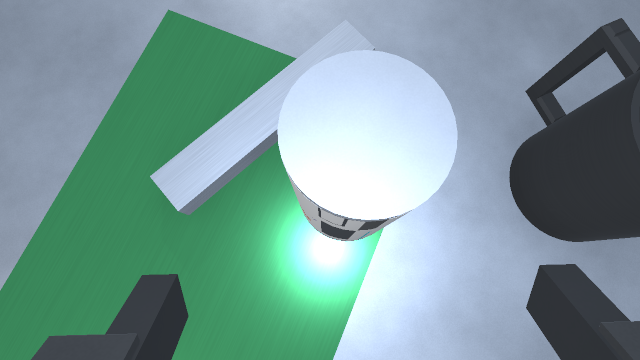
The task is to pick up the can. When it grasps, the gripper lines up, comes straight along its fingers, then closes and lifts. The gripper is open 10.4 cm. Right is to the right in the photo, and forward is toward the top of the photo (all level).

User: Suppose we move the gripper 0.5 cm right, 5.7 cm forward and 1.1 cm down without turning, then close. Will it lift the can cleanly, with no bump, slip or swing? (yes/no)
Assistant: yes

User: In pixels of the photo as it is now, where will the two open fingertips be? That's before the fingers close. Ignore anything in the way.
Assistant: (223, 129) and (506, 121)

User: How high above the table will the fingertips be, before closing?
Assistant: 12.2 cm

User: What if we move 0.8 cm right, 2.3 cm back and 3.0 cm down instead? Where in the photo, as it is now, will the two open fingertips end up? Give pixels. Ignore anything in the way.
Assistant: (232, 352) and (516, 345)

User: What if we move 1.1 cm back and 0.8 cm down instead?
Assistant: (191, 326) and (520, 318)

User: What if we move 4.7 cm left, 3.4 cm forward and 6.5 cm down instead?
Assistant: (145, 211) and (353, 206)

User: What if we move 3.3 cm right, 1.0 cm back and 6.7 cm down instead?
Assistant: (304, 304) and (523, 298)

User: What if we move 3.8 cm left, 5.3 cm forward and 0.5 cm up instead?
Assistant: (74, 121) and (397, 112)

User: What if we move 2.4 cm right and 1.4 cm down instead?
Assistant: (269, 289) and (577, 281)

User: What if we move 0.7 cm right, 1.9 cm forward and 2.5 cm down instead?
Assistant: (231, 235) and (505, 228)
